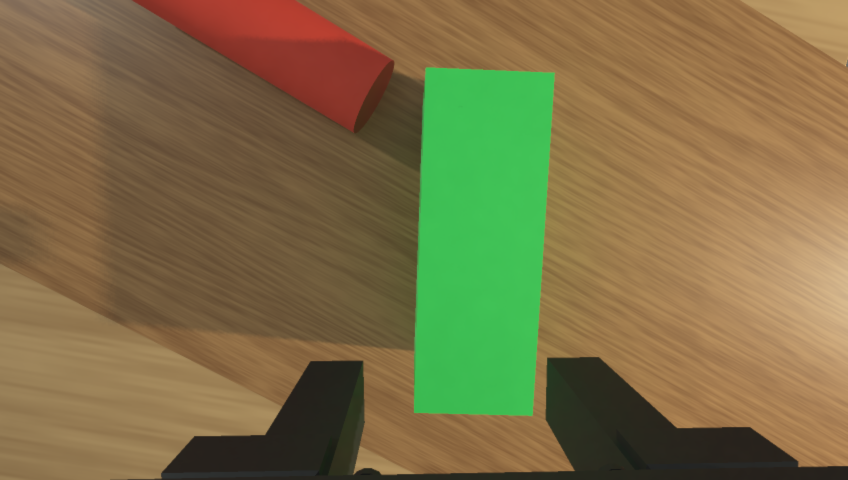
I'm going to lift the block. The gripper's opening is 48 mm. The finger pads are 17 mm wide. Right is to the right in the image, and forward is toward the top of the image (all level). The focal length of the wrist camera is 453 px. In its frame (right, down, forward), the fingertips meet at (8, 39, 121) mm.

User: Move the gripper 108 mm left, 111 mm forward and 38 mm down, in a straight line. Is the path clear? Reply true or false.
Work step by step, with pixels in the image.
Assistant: Path of the gripper's tip: (454, 387) to (110, 7)
Height above the table: 86 mm to 48 mm
Nothing is in the way.
Answer: true

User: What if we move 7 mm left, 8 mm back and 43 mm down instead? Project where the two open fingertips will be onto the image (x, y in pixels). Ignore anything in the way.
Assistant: (359, 359) and (491, 357)

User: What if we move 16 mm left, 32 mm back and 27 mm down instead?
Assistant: (327, 446) and (471, 444)

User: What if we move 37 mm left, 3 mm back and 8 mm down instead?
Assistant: (237, 387) and (407, 384)

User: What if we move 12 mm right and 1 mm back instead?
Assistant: (411, 393) and (589, 390)

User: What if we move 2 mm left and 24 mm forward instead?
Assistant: (354, 302) and (538, 299)

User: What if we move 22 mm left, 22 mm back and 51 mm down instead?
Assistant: (324, 386) and (449, 384)

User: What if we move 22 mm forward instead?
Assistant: (363, 307) and (546, 305)
